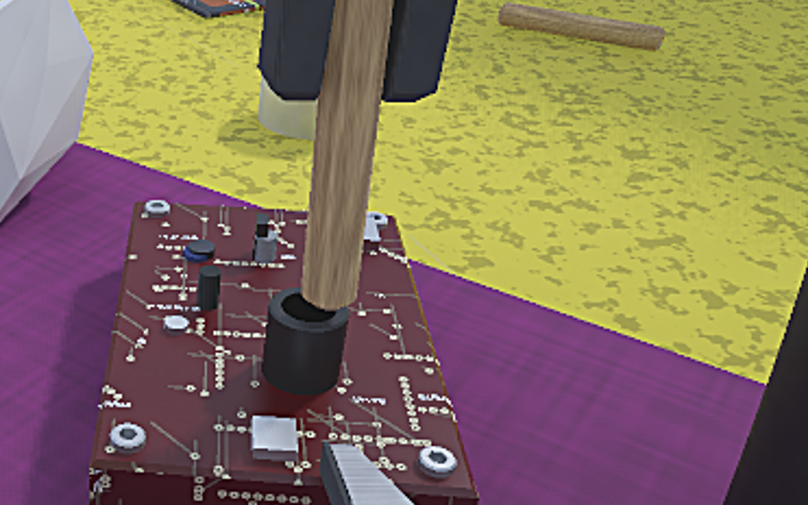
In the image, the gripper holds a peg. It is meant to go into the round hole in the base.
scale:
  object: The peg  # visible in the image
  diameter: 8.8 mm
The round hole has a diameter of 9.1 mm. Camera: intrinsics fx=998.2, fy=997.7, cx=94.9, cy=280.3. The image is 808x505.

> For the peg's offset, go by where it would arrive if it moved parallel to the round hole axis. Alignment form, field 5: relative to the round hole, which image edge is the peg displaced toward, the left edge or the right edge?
Right edge

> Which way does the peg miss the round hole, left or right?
right

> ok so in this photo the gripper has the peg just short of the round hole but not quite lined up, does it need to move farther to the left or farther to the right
farther to the left

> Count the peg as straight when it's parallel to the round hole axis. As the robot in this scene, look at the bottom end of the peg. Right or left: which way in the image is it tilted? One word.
right

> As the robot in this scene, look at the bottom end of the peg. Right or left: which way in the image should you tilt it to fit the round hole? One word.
left

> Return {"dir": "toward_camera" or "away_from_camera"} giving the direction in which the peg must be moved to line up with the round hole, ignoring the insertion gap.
{"dir": "away_from_camera"}

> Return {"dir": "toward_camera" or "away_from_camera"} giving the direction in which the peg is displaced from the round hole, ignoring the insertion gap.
{"dir": "toward_camera"}

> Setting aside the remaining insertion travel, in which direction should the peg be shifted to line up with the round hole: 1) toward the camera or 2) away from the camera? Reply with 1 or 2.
2
